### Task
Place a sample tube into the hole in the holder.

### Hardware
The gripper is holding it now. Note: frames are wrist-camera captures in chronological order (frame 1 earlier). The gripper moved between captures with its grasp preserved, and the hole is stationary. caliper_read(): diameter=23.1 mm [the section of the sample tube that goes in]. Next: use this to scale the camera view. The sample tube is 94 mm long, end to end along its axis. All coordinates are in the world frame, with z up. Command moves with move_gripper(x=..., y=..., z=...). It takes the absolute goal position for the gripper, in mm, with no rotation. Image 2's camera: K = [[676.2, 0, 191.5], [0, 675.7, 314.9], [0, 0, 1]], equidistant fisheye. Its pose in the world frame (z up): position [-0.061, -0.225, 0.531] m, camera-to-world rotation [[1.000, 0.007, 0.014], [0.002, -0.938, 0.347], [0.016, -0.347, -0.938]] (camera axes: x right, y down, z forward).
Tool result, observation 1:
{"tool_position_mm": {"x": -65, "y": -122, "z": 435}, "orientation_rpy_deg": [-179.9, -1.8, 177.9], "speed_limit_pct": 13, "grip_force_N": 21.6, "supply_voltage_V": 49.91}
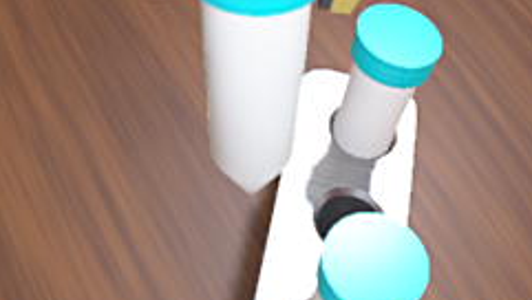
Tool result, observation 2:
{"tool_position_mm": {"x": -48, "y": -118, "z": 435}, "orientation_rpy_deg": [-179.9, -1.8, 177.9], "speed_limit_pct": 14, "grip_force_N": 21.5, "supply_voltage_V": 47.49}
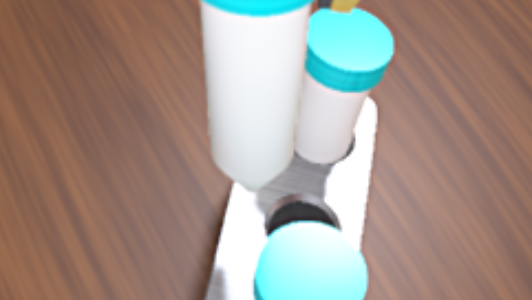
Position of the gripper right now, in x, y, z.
{"x": -48, "y": -118, "z": 435}
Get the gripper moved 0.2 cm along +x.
move_gripper(x=-46, y=-118, z=435)
